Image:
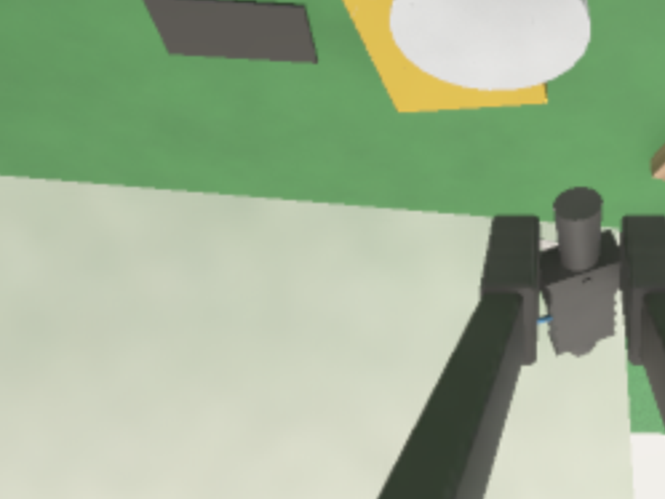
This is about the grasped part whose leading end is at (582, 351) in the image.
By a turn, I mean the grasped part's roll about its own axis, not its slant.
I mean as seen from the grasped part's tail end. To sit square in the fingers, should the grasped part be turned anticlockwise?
no
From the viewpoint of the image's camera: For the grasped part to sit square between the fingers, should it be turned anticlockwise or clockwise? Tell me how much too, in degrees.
20° clockwise
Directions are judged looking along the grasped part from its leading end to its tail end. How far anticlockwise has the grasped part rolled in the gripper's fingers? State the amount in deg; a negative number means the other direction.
-20
